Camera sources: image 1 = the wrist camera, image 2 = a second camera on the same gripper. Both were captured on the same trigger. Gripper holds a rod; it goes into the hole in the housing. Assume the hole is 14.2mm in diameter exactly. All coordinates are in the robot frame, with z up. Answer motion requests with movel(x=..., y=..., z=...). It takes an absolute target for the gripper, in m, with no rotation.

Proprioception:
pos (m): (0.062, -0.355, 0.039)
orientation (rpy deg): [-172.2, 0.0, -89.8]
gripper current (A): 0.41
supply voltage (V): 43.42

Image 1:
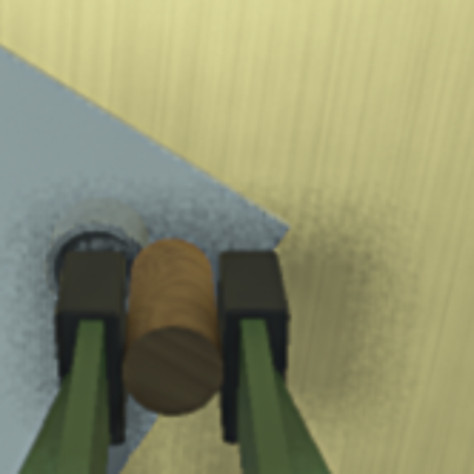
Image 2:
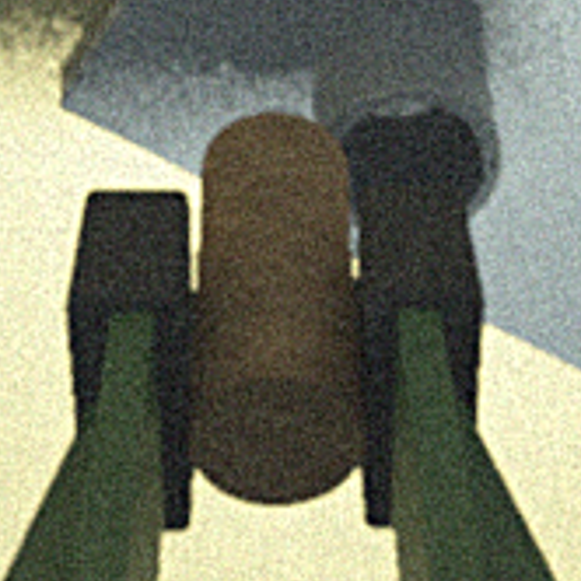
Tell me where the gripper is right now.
(0.062, -0.355, 0.039)
